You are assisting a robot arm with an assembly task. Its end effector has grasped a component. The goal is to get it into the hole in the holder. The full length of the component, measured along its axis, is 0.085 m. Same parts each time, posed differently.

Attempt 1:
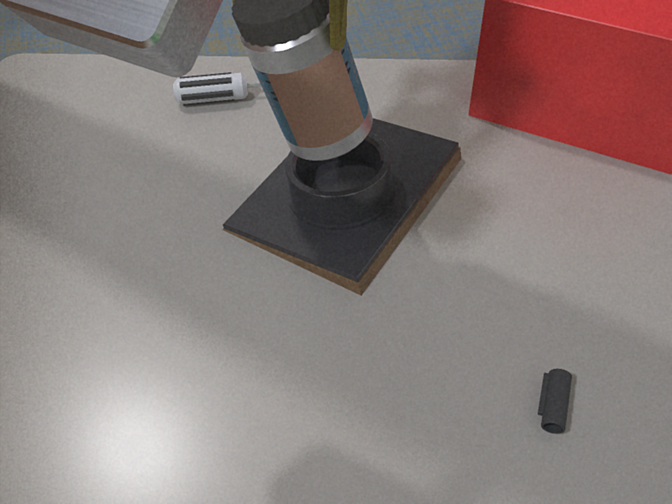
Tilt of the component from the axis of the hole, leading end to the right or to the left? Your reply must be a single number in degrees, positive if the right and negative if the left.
10.8
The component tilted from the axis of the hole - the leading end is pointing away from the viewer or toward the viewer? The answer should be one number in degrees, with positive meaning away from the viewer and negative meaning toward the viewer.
0.2
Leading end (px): (330, 131)
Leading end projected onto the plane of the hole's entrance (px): (336, 170)
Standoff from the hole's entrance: 28.1 mm

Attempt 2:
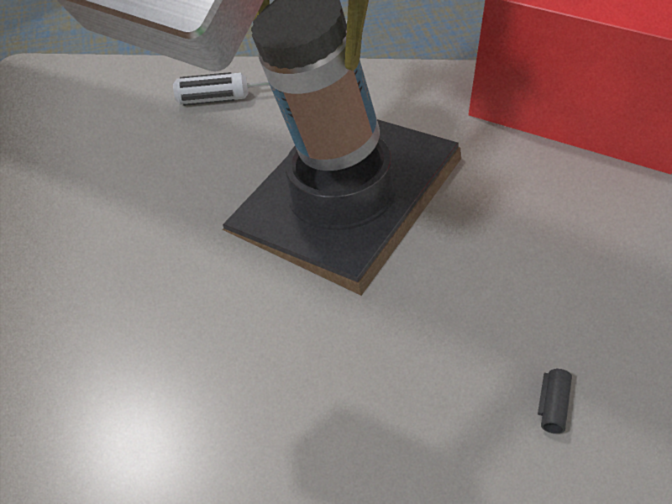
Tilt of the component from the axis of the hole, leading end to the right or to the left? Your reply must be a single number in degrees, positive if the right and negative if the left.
9.0
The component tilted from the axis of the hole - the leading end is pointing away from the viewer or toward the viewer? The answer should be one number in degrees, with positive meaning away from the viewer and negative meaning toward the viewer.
4.0
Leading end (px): (339, 141)
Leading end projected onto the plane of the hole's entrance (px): (341, 157)
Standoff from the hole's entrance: 11.6 mm

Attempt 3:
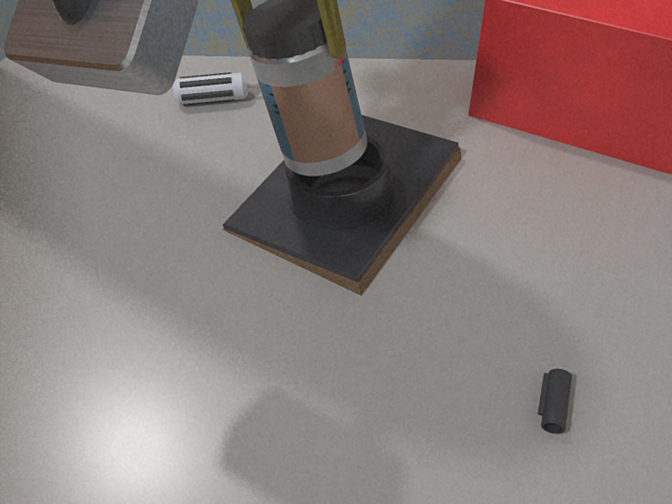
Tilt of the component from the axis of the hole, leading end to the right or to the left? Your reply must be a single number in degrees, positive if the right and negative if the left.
6.2
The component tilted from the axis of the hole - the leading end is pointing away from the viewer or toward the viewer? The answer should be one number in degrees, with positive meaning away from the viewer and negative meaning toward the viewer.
-4.7
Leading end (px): (326, 151)
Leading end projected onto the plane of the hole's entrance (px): (328, 166)
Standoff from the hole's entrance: 11.3 mm

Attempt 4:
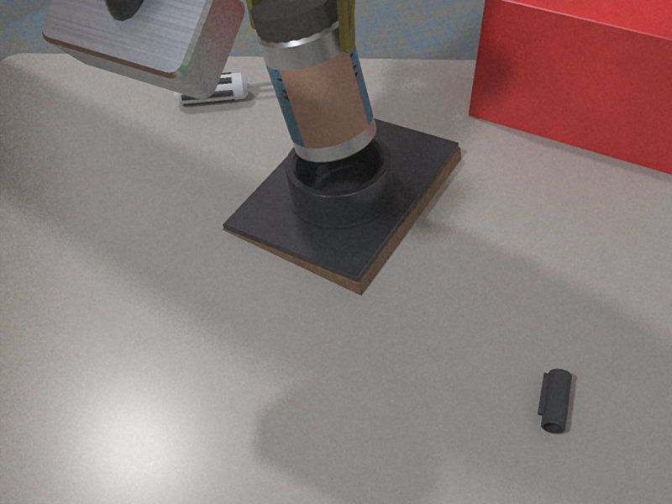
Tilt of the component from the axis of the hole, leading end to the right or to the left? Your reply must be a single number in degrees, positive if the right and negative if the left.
8.0
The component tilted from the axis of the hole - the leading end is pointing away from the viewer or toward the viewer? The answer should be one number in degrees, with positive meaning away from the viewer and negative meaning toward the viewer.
-8.2
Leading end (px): (336, 140)
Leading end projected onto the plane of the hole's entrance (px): (338, 155)
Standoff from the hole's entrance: 11.6 mm

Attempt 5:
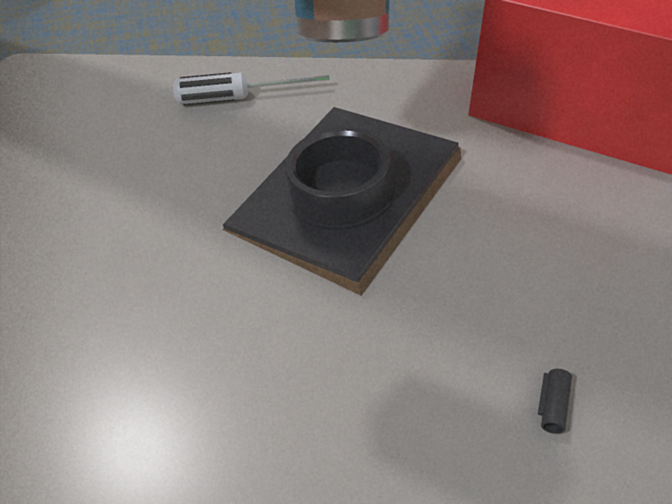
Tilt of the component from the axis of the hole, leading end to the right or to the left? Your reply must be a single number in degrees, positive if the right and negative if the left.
-5.1
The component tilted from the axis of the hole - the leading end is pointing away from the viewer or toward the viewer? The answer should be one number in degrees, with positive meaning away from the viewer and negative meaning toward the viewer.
-19.9
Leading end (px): (342, 33)
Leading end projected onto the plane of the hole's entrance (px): (354, 142)
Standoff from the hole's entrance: 73.1 mm

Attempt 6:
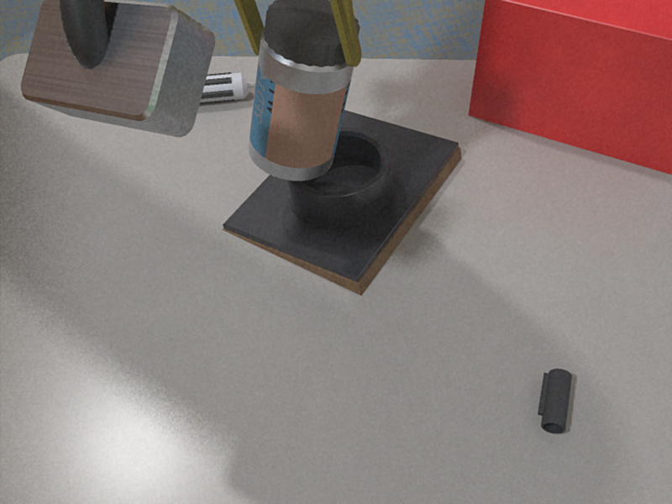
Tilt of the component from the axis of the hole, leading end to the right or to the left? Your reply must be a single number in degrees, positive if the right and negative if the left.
-16.3
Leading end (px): (290, 155)
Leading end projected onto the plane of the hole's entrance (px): (293, 171)
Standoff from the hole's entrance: 12.6 mm

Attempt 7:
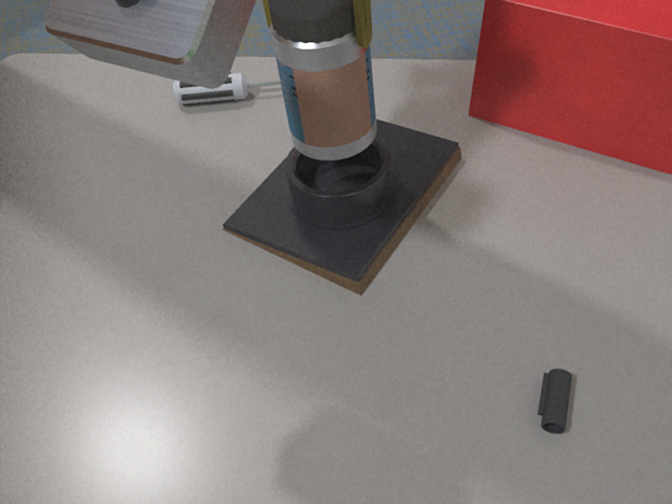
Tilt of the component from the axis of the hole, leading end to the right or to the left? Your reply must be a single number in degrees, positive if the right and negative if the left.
0.0
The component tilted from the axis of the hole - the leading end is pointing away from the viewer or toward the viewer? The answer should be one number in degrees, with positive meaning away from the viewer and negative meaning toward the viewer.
0.0
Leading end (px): (334, 134)
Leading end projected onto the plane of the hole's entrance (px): (337, 160)
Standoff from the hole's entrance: 18.6 mm

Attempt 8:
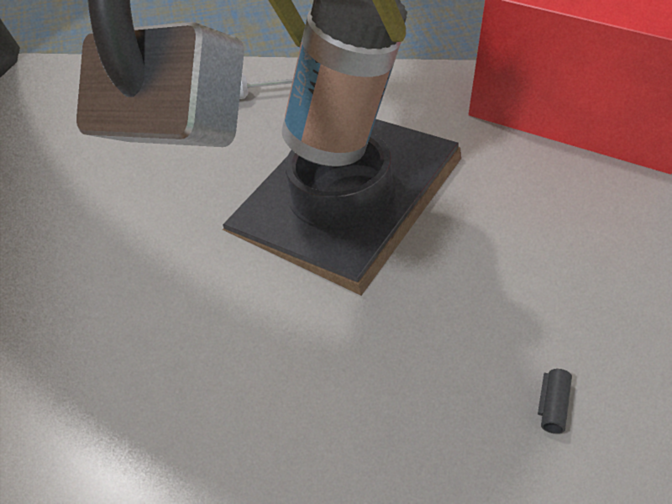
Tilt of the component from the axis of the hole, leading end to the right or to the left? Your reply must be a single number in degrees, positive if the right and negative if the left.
-19.9
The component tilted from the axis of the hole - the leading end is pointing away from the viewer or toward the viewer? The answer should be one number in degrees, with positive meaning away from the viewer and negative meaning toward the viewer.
-1.1
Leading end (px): (323, 141)
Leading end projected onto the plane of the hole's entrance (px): (326, 164)
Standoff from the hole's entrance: 17.3 mm
